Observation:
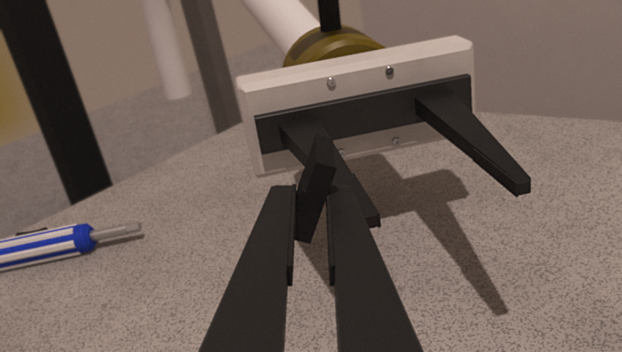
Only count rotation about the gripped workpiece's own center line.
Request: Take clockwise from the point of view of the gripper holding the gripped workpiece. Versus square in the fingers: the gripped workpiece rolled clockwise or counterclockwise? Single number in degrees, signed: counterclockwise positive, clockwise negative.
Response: -17
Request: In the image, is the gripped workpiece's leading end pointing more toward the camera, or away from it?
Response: Away
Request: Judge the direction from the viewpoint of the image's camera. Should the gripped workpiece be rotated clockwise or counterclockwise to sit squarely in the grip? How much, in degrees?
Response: Counterclockwise, 17°
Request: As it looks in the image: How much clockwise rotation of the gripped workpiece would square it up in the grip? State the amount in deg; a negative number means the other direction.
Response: -17
